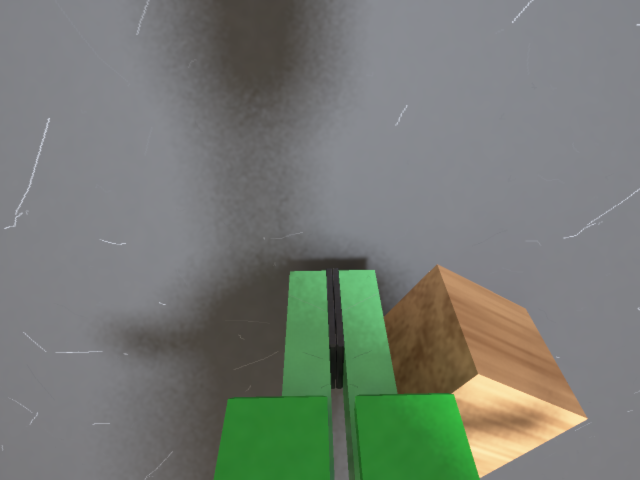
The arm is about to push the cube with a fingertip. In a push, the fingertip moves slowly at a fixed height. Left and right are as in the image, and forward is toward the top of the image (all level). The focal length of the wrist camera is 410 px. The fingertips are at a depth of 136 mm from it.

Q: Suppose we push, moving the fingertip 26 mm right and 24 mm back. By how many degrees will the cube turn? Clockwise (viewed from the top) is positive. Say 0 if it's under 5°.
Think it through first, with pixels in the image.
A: The push goes from (331, 289) to (402, 336).
In the image, it goes mostly right.
The center of mass is at (459, 371). Projected to the push's height, it's at (448, 339).
The push's line passes below the center of mass.
Pushing right, below the center of mass, turns it counterclockwise.
Answer: -26
